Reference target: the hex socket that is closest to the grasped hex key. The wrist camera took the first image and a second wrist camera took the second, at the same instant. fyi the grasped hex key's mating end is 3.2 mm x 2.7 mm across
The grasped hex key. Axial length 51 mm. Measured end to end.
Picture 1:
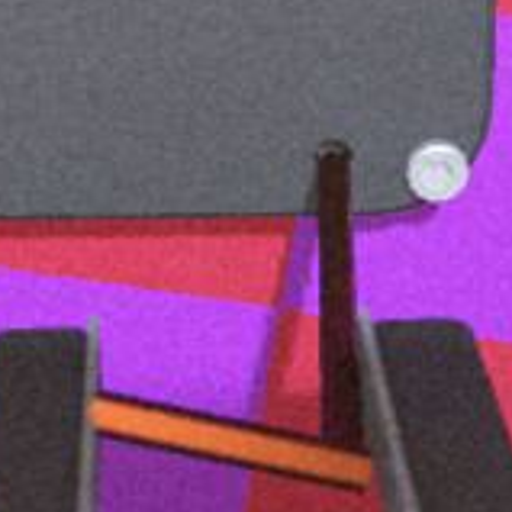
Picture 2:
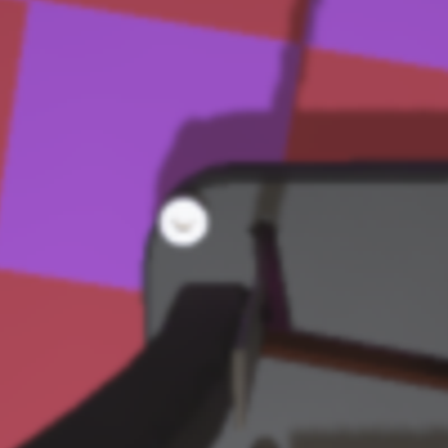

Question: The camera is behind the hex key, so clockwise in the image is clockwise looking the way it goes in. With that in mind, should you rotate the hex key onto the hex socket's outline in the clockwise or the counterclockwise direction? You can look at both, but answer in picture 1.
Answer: Rotate it in the counterclockwise direction.

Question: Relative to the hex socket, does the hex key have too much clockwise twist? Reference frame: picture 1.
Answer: Yes.

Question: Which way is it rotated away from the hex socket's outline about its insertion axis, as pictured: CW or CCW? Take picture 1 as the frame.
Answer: CW

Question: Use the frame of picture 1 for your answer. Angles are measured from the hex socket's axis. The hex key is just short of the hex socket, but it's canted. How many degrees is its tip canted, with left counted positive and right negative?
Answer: -3.2°
